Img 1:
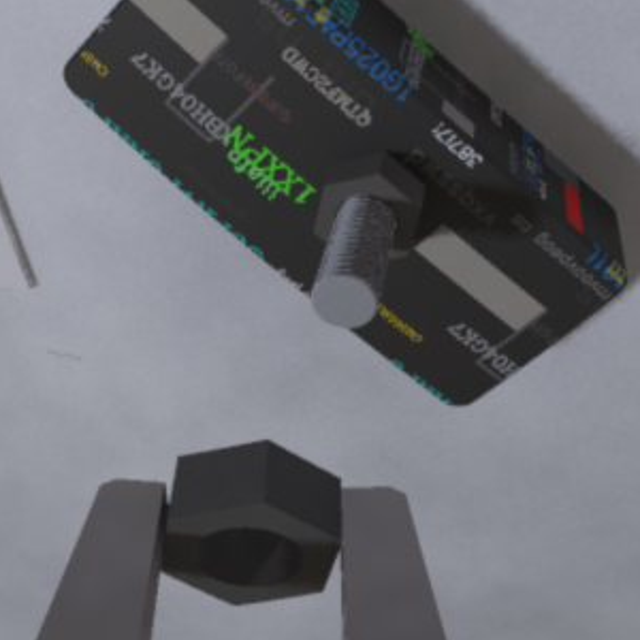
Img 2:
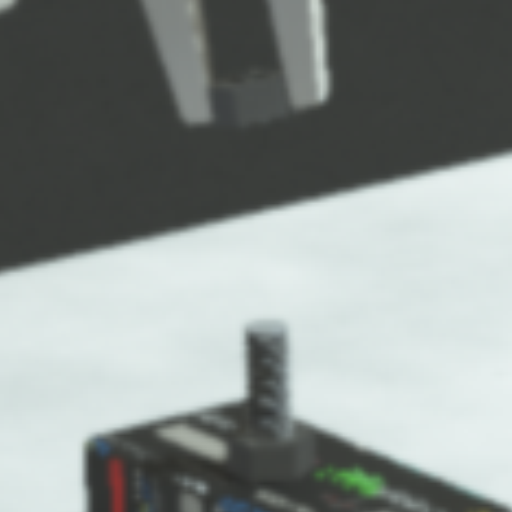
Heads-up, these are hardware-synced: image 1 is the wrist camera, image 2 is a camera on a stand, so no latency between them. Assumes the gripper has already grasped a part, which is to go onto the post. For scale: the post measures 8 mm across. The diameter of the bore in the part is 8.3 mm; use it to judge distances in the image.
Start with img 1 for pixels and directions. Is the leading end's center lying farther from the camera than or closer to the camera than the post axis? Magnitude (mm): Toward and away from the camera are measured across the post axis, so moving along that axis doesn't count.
Closer, 6 mm

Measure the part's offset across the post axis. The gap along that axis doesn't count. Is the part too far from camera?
No

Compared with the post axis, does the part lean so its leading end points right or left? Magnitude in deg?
Left, 11.3 degrees

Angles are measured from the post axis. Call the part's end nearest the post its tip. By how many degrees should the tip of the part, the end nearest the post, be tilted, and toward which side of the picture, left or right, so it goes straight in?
11.3° to the right
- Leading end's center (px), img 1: [252, 493]
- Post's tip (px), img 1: [343, 303]
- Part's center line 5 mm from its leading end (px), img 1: [249, 540]
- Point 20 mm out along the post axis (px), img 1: [310, 417]
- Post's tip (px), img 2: [266, 325]
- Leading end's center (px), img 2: [259, 118]
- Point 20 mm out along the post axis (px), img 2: [263, 209]
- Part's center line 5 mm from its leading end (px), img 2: [253, 88]
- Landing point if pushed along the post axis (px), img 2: [265, 336]
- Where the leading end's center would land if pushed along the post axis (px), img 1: [331, 257]
